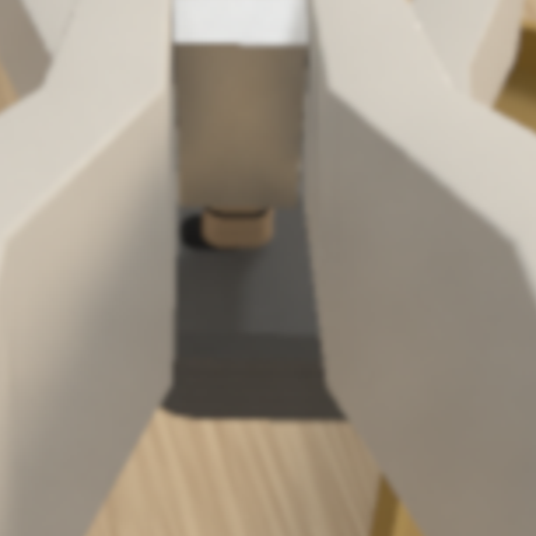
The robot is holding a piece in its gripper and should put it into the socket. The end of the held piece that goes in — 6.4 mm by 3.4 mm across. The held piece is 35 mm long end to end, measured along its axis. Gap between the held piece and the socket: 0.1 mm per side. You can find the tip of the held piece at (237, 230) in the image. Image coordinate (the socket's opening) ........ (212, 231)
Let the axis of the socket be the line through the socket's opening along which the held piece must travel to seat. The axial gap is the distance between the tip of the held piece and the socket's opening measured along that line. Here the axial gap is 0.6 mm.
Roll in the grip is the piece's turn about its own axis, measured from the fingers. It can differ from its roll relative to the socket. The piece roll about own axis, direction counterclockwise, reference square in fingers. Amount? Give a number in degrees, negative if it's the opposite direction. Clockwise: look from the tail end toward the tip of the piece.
0

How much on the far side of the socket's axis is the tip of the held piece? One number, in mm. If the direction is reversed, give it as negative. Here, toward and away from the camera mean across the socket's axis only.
-0.1

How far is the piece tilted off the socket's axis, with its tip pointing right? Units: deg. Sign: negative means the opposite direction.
0

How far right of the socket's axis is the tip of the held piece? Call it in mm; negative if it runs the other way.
+2.3

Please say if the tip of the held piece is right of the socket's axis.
yes
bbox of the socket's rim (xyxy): [177, 213, 247, 250]
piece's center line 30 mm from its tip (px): (239, 51)
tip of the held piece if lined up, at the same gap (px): (212, 229)
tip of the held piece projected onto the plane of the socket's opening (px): (237, 233)
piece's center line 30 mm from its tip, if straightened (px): (238, 52)
